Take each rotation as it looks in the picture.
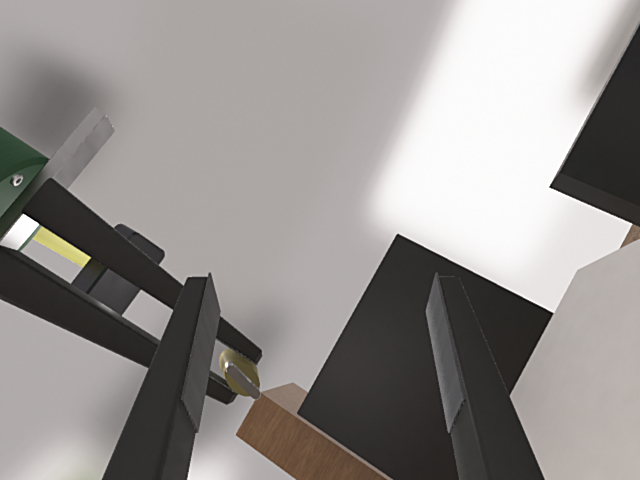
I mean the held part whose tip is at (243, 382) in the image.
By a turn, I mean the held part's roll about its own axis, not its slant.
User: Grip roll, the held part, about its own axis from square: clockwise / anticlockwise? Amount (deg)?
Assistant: Clockwise, 12 degrees
